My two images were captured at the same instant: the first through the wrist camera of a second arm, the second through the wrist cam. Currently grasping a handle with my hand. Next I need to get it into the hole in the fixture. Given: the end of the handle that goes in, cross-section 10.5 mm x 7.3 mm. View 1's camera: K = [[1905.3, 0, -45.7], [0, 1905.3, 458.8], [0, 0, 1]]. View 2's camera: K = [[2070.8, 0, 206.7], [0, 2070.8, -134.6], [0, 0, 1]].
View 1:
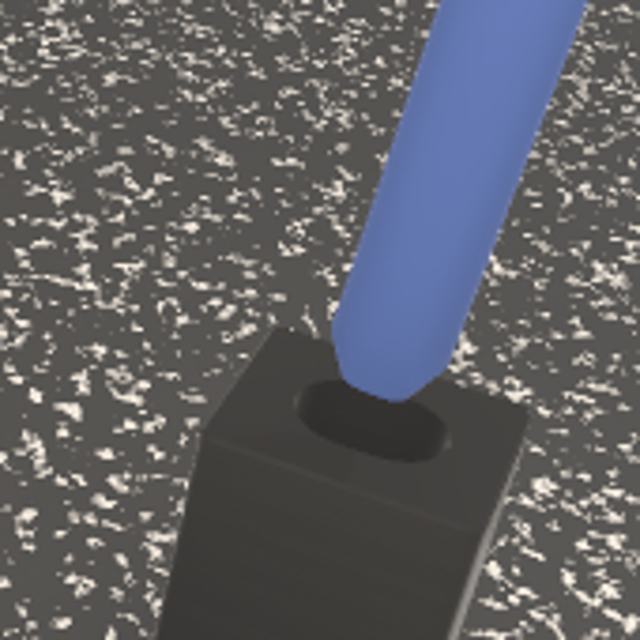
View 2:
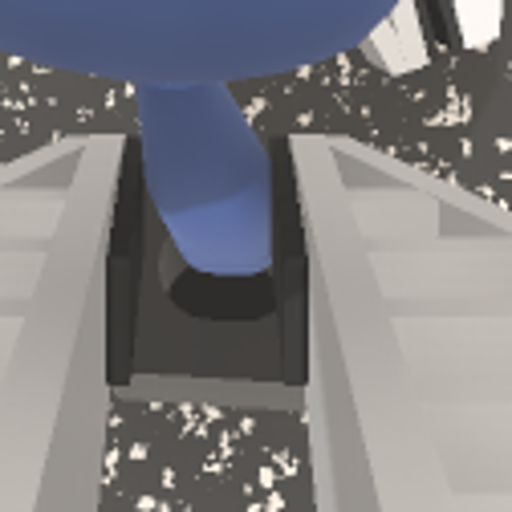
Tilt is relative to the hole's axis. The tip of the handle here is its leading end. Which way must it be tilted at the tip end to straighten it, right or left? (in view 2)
left

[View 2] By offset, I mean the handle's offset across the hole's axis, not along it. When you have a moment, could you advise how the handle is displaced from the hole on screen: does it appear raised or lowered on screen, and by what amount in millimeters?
Raised, 2 mm
